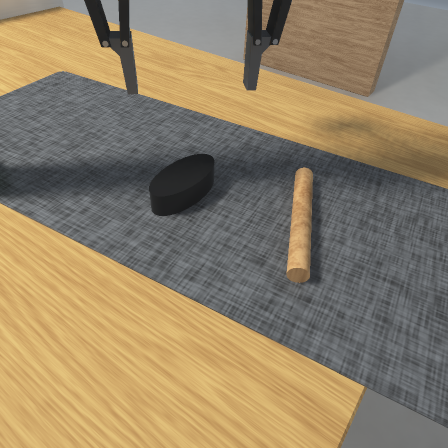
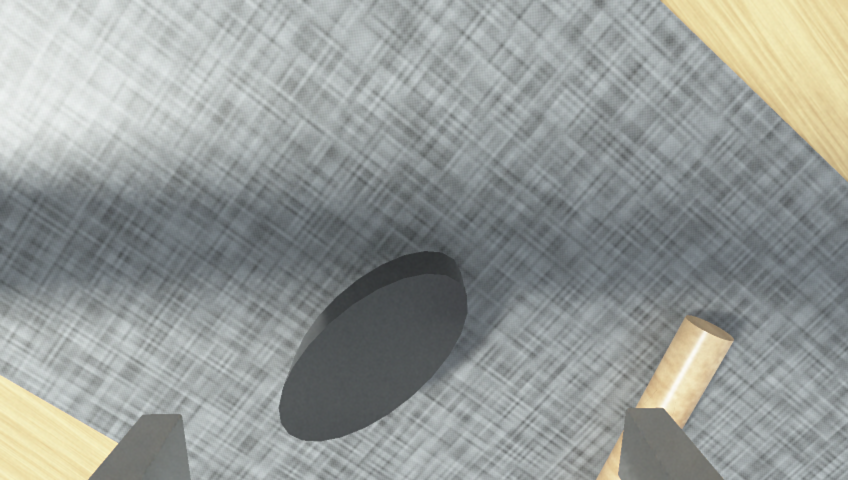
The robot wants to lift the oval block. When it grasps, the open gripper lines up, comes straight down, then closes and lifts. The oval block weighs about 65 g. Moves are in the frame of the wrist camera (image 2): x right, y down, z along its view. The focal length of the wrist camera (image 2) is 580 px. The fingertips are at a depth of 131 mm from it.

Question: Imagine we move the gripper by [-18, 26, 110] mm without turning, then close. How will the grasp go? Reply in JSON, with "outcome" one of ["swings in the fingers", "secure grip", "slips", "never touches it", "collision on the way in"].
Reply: {"outcome": "slips"}
